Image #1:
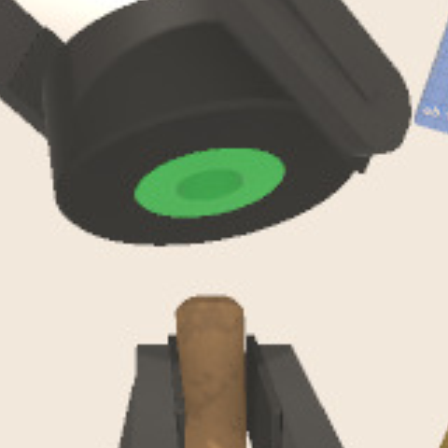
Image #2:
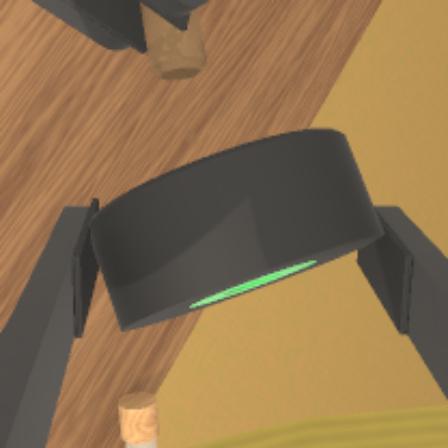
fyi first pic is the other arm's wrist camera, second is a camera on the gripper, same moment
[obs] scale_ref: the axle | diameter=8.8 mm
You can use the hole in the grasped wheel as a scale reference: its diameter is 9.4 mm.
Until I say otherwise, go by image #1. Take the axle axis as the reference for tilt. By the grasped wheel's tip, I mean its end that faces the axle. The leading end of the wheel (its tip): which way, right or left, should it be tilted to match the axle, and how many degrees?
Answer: Left, 8°
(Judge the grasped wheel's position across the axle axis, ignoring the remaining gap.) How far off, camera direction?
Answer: 4.2 mm too far from the camera.
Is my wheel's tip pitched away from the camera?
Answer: No.
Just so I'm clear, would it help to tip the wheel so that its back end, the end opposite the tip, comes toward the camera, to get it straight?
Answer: Yes
